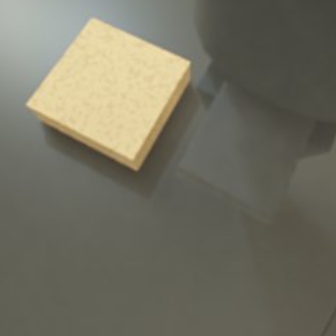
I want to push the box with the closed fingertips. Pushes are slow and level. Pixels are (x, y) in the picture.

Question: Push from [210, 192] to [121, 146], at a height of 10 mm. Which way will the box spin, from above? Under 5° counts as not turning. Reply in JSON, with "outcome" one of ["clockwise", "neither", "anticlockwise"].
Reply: {"outcome": "clockwise"}
